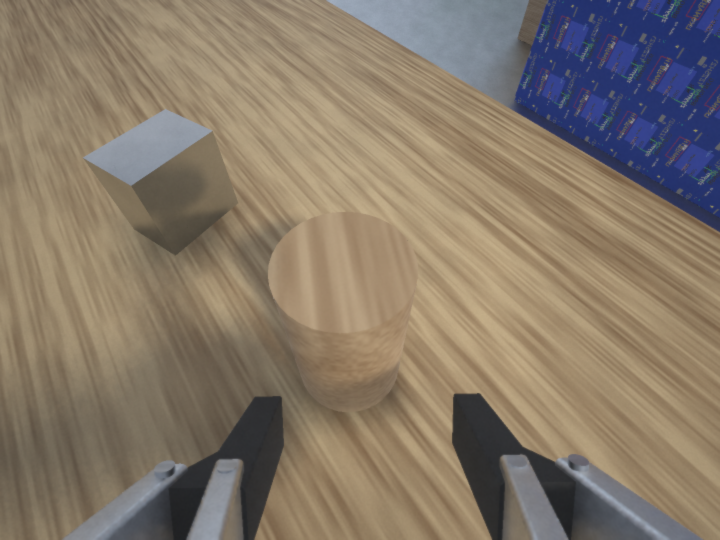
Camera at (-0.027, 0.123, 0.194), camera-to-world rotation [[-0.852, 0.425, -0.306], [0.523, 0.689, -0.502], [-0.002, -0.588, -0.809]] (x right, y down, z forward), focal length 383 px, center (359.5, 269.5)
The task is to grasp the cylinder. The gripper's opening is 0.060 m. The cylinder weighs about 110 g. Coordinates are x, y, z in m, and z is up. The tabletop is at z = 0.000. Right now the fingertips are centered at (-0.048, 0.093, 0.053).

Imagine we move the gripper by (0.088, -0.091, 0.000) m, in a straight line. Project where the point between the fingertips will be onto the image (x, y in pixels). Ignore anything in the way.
(61, 340)

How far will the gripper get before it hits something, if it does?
About 0.043 m

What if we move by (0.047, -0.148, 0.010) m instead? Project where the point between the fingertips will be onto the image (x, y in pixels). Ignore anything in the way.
(125, 199)

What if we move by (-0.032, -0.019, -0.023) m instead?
(404, 358)

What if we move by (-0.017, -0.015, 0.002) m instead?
(385, 359)

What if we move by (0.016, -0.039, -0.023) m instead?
(290, 376)
